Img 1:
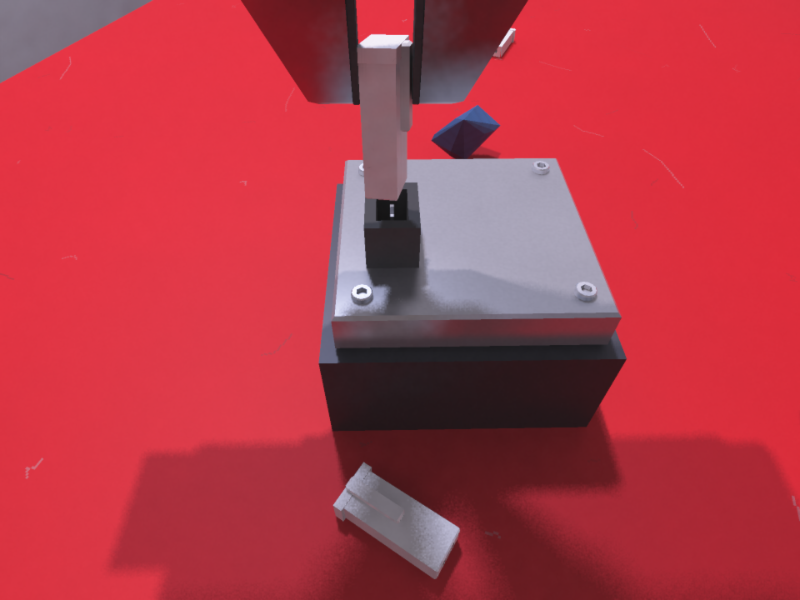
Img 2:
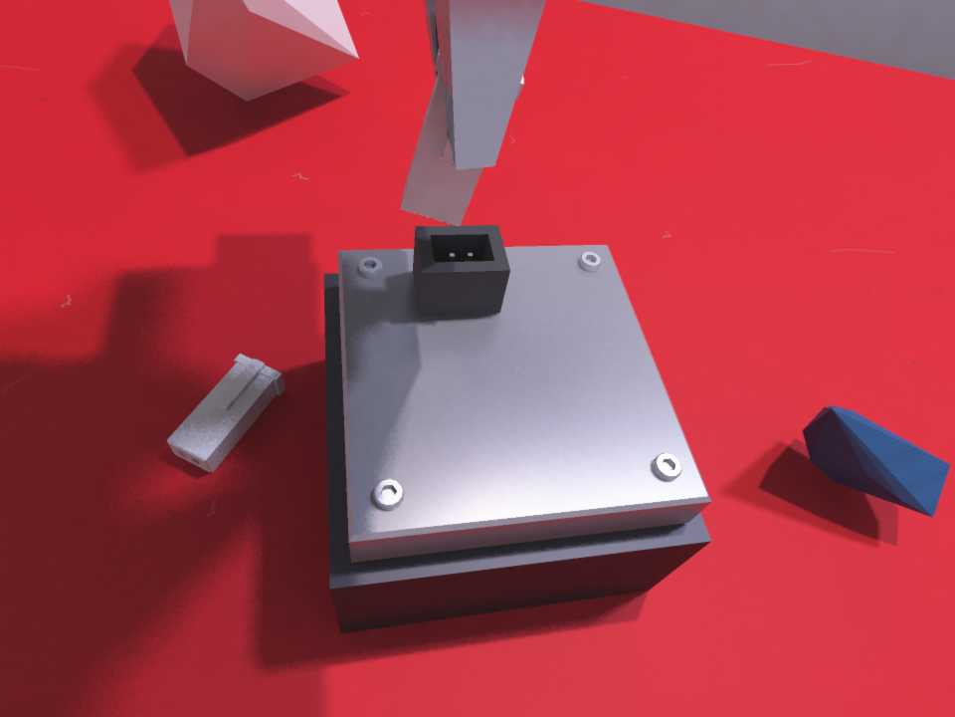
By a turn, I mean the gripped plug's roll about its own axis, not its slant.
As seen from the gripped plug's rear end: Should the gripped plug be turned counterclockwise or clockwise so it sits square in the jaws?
Counterclockwise

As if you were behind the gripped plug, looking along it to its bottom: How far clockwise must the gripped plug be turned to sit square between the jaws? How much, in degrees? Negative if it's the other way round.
-12

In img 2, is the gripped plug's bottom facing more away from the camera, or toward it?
Away
